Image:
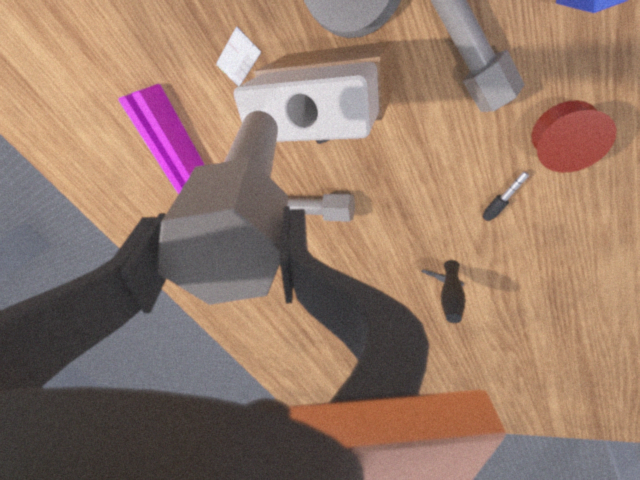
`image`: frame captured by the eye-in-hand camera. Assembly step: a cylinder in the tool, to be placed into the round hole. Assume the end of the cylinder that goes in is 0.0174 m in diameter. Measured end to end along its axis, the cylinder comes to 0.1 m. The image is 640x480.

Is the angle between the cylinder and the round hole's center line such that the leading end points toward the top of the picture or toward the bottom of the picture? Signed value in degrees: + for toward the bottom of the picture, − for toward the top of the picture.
3

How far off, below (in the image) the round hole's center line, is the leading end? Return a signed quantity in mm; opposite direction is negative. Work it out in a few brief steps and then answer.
Leading end at [260, 129], round hole at [301, 111]
Gap along the axis ≈ 43.7 mm
Pushed straight in, it lands at [291, 102]
Its miss has a component of 8.6 px toward the top of the picture
Scale that way ≈ 1.74 px/mm
Offset = 8.6 / 1.74 = 4.9 mm
Answer: -4.9

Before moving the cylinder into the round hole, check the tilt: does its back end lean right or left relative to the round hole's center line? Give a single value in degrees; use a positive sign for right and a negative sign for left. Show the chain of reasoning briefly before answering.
Leading end at [260, 129]
50 mm back along its center line: [246, 173]
If it were straight, that would be at [203, 177]
The difference has a component of 40.9 px right
At about 2.46 px/mm, that's 40.9 / 2.46 = 16.6 mm
Its back end leans asin(16.6 / 50) = 19° that way, so its leading end points left
Answer: 19

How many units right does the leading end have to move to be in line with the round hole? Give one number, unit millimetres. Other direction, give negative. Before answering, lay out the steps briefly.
Leading end at [260, 129], round hole at [301, 111]
Gap along the axis ≈ 43.7 mm
Pushed straight in, it lands at [291, 102]
Its miss has a component of 9.7 px left
Scale that way ≈ 1.59 px/mm
Offset = 9.7 / 1.59 = 6.1 mm
Answer: 6.1
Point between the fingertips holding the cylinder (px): [230, 228]
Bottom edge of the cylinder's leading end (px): [262, 146]
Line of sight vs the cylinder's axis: 19 degrees
